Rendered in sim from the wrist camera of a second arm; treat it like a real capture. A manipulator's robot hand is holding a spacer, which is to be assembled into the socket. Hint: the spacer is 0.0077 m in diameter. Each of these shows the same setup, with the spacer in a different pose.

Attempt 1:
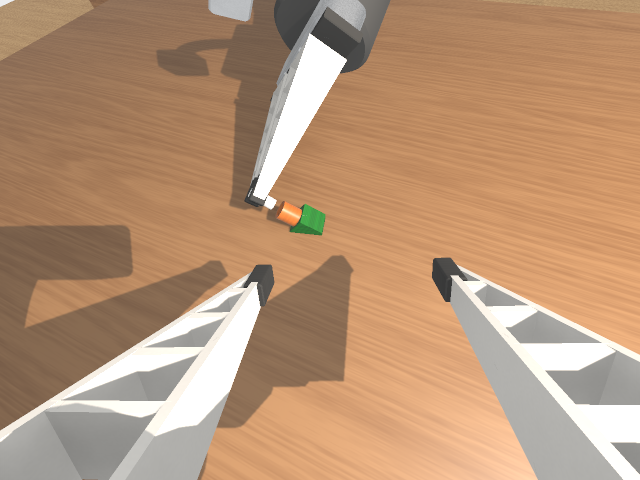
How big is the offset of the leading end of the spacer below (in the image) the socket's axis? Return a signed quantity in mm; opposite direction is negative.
-1
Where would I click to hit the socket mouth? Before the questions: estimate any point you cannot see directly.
x=280, y=209

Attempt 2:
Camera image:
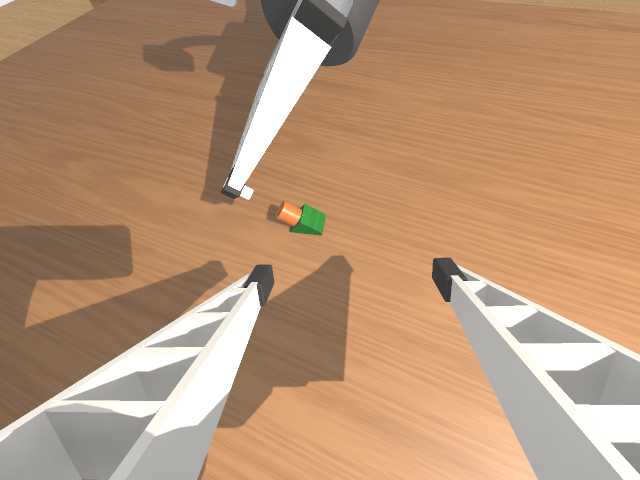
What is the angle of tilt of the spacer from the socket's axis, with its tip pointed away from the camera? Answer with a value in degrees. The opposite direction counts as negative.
0.0
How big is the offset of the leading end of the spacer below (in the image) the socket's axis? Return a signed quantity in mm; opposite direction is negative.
0
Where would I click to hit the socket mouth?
x=280, y=209

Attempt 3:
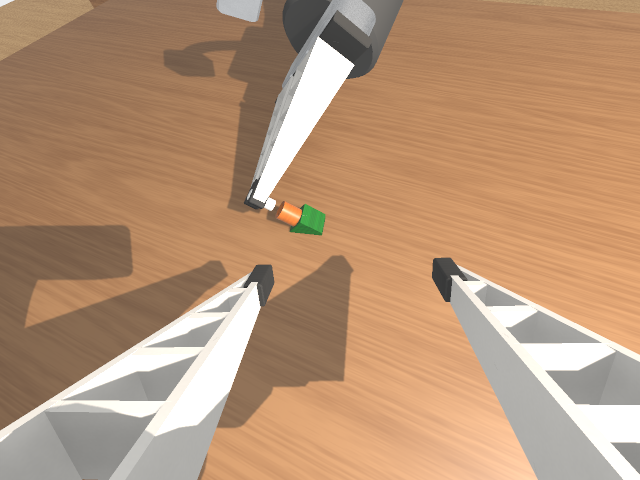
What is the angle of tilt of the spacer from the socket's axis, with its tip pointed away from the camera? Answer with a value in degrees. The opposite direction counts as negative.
0.0
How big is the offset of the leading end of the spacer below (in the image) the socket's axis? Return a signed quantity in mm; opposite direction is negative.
0
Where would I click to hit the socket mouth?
x=280, y=209

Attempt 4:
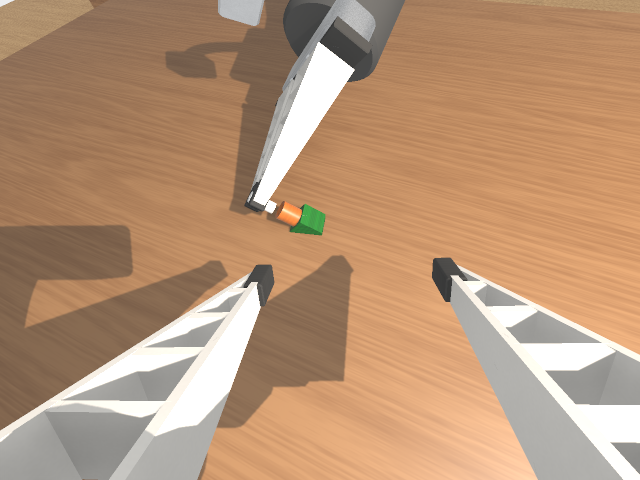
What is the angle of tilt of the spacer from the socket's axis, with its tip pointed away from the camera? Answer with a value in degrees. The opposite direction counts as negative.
0.2
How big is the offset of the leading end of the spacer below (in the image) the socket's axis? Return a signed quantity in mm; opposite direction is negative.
1
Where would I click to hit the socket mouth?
x=280, y=209

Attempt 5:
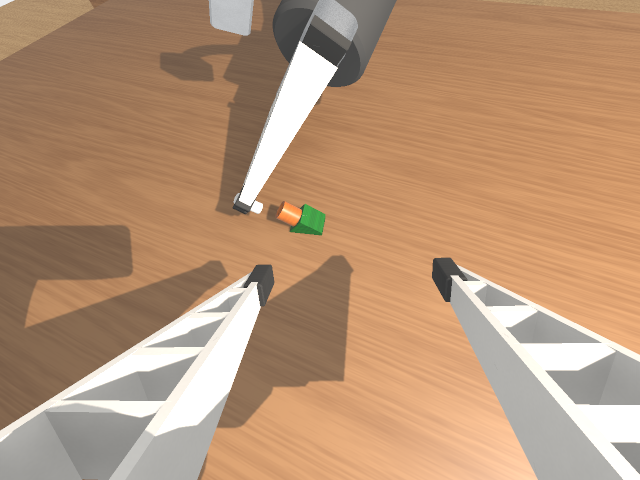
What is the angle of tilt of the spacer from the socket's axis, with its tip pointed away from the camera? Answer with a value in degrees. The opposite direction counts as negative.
13.0
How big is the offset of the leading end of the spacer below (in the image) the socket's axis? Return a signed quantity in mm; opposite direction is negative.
6
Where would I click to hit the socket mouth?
x=280, y=209

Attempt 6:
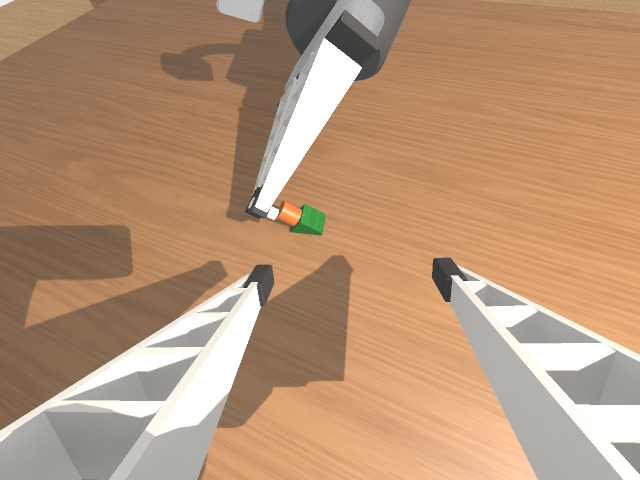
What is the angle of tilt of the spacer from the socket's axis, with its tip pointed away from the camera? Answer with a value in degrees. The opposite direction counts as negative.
0.1
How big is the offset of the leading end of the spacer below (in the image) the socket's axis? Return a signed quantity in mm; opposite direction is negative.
4
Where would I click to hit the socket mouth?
x=280, y=209

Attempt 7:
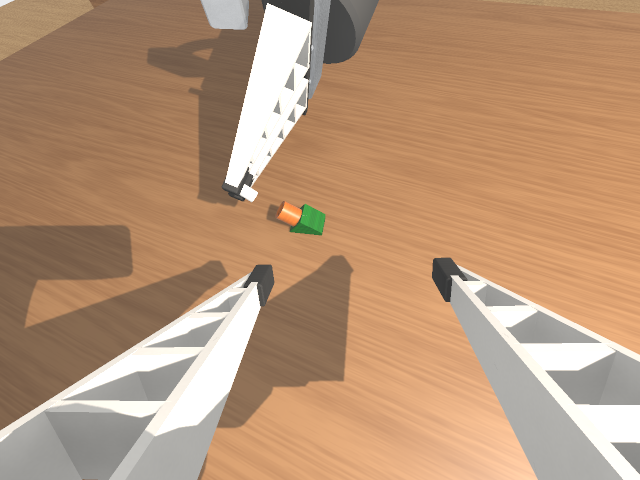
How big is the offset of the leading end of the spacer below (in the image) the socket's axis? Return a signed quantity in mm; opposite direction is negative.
0
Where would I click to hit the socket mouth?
x=280, y=209
